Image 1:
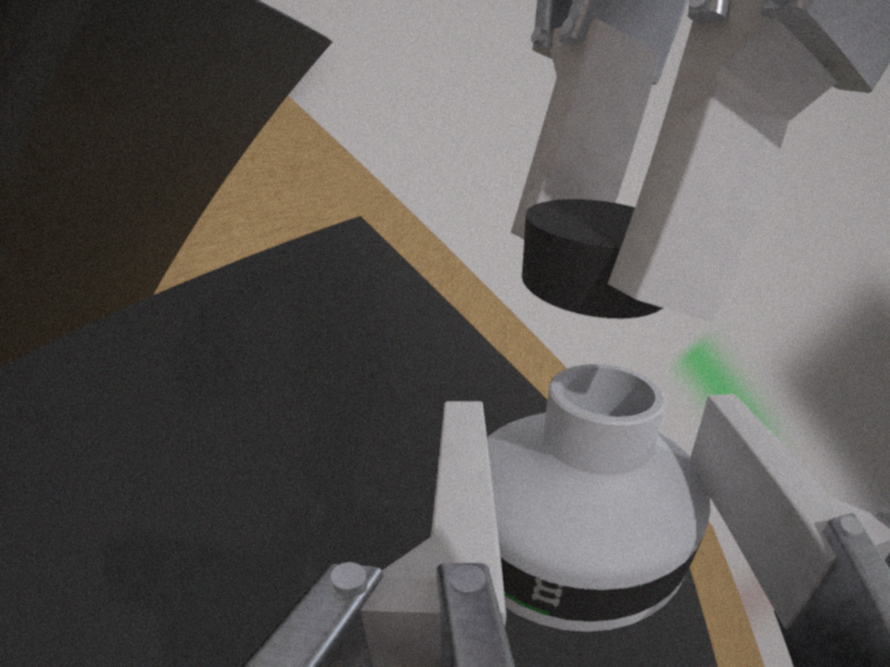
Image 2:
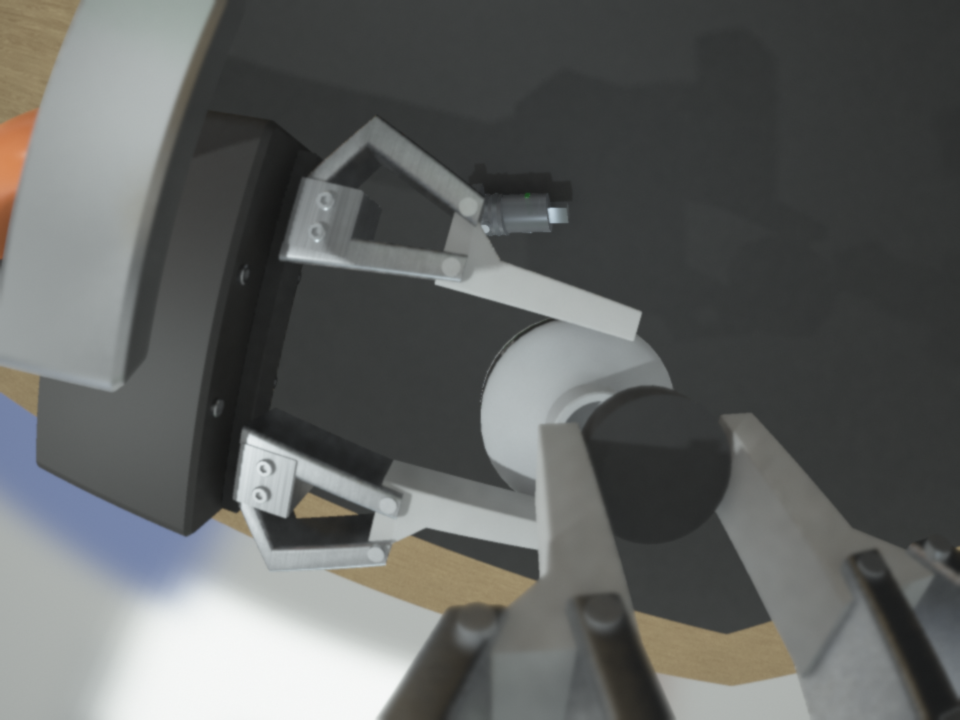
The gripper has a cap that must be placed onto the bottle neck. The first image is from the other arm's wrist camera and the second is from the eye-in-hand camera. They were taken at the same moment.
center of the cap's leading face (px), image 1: (596, 283)
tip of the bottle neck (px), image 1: (607, 390)
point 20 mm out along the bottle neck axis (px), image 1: (621, 299)
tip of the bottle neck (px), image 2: (599, 441)
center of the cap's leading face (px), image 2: (645, 454)
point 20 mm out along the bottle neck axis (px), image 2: (619, 465)
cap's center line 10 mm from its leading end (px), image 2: (655, 467)
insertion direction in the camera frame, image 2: [0.00, -0.12, 0.99]
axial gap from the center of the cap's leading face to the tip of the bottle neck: 21.8 mm
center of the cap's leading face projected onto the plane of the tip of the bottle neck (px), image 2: (620, 429)
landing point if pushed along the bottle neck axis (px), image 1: (584, 380)
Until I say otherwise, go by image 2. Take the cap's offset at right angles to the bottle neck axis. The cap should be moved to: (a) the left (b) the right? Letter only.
a
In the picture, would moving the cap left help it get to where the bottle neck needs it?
Yes
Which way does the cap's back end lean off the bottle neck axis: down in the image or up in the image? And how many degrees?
up, 1.8°
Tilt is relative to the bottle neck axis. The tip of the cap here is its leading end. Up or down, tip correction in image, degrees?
Up 1.8°
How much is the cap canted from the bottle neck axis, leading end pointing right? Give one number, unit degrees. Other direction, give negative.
6.4
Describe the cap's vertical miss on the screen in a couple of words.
Too far up
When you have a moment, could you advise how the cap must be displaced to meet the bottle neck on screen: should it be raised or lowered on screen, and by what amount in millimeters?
Lowered, 2.8 mm
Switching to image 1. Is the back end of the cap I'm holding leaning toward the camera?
Yes.
